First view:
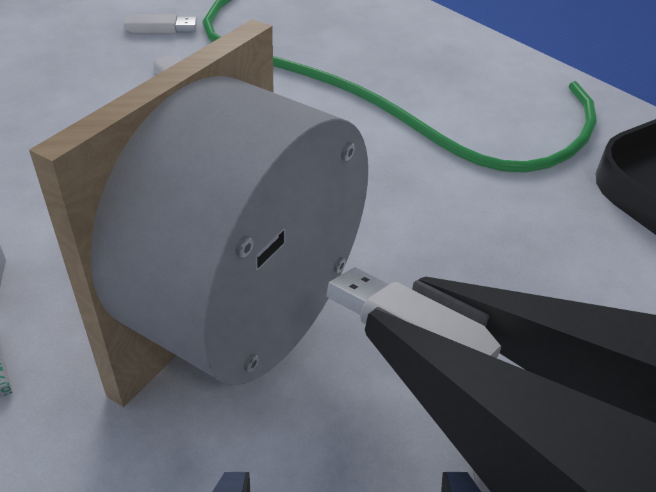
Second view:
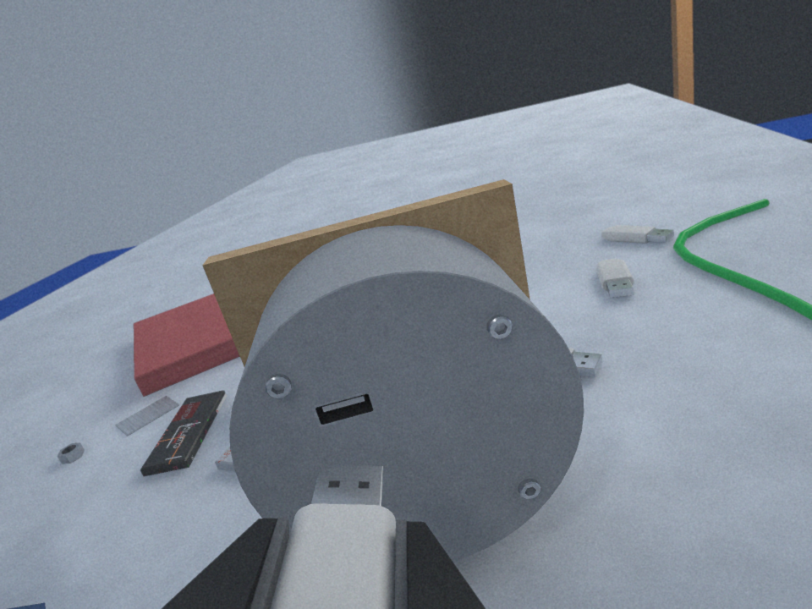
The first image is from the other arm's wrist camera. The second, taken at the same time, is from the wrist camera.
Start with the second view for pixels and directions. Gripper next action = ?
Tilt the gripped USB connector's tail end 6° right and 2° away from the camera, pivoting on its tip. Twist it 15° counterclockwise, as seen from its tail end. Shift the gripped USB connector 1.1 mm left. Then push it straight in.

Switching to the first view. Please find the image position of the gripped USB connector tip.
(340, 281)

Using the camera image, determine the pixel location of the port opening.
(270, 249)

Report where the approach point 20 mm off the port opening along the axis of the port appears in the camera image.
(333, 279)

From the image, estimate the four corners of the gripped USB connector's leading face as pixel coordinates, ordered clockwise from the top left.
(327, 281), (354, 266), (352, 280), (325, 296)

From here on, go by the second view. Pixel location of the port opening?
(344, 409)

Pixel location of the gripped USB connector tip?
(351, 474)

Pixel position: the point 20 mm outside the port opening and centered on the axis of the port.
(345, 467)

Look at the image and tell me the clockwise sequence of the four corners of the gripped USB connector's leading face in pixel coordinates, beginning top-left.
(319, 463), (383, 465), (383, 484), (320, 483)

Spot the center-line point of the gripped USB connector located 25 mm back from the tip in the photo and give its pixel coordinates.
(336, 585)

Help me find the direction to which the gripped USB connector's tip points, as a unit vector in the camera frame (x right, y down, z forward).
[-0.01, -0.33, 0.94]

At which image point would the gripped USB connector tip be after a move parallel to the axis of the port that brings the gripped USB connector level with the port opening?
(349, 410)

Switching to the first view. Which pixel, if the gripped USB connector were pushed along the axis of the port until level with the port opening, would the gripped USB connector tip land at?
(272, 248)
